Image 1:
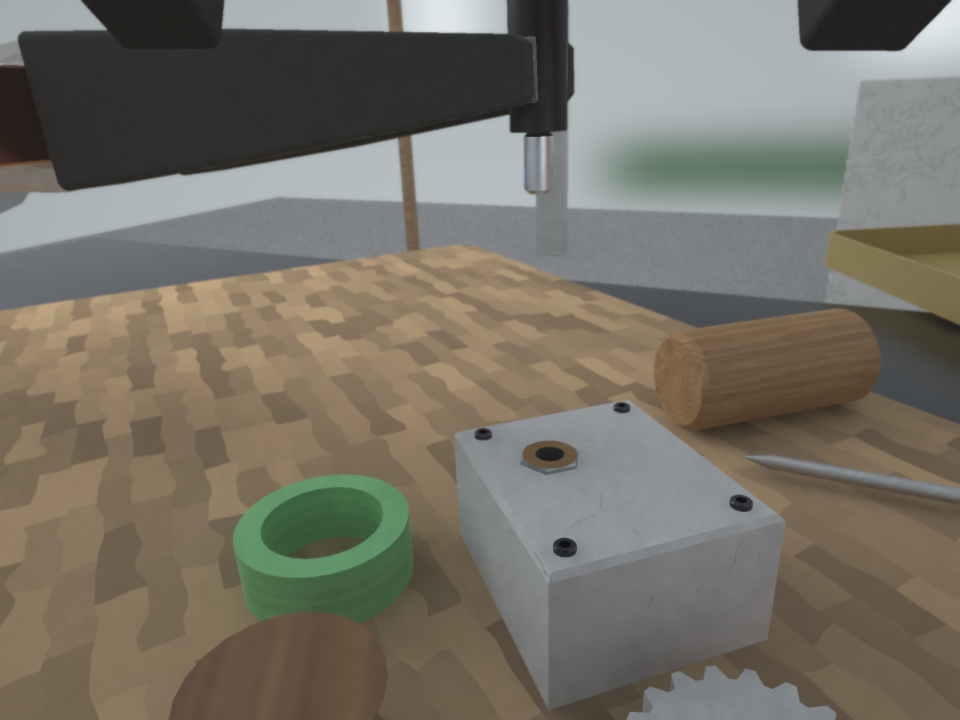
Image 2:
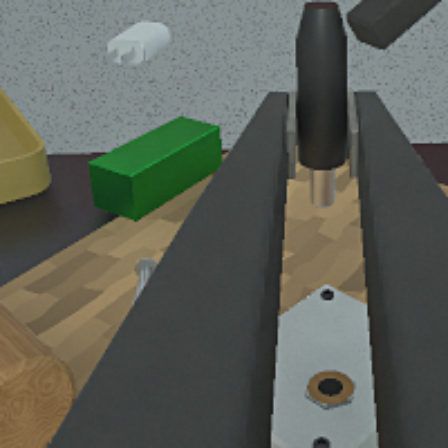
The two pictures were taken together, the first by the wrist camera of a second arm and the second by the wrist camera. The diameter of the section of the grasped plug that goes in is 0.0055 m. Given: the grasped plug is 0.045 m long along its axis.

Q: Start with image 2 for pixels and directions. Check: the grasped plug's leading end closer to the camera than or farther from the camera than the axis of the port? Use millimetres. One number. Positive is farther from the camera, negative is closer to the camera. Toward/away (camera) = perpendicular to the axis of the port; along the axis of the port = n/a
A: -3

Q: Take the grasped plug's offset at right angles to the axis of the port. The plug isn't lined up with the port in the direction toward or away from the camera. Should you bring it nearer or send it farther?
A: Farther

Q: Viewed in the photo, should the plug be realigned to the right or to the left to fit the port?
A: Right

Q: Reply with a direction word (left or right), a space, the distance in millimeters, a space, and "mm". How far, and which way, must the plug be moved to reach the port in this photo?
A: right 2 mm

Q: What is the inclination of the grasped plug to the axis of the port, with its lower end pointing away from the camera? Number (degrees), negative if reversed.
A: 0
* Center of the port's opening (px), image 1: (549, 454)
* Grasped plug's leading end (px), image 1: (538, 193)
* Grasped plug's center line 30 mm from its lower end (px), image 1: (537, 13)
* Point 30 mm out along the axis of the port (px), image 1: (549, 320)
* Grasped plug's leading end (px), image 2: (322, 204)
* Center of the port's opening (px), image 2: (330, 387)
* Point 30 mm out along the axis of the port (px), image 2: (330, 287)
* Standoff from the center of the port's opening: 54 mm
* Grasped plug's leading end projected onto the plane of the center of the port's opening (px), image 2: (323, 395)
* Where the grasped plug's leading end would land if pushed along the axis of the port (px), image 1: (540, 447)
